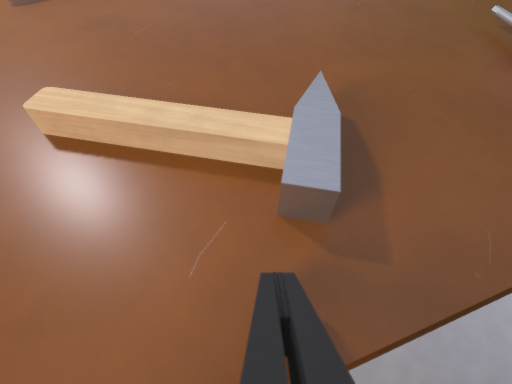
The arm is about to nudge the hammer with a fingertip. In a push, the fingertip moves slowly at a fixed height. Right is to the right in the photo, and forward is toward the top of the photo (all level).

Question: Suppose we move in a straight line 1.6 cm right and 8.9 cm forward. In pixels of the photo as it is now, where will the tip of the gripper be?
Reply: [296, 139]

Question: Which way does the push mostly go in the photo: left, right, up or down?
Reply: up

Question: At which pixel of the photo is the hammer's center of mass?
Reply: [295, 144]

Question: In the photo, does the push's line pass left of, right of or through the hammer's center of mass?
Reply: Through it

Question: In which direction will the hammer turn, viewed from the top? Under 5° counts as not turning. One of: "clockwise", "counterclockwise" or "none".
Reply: none

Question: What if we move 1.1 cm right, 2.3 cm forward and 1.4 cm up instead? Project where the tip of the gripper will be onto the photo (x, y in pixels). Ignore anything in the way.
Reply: [302, 220]
